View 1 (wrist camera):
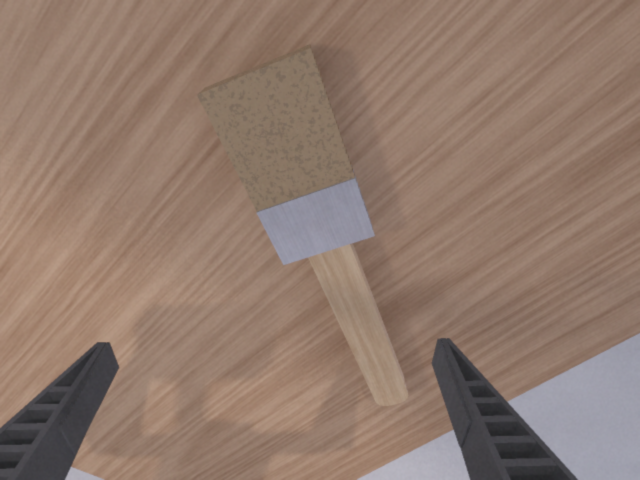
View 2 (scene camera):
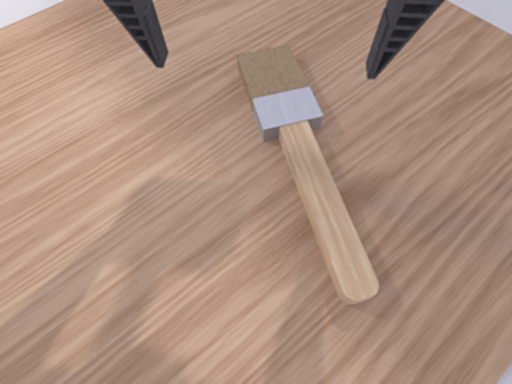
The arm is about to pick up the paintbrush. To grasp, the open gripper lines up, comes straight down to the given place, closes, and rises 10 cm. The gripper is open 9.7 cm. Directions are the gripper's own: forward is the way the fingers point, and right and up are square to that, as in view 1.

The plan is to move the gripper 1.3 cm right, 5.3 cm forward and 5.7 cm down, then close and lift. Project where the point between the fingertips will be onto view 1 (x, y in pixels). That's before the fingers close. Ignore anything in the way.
(315, 349)

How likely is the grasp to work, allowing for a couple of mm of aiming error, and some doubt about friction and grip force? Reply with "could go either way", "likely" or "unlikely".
likely

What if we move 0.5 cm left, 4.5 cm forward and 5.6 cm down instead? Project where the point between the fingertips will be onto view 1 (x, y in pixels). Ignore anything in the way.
(277, 360)

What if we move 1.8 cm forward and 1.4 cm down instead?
(281, 341)

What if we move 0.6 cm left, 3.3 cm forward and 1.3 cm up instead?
(264, 257)
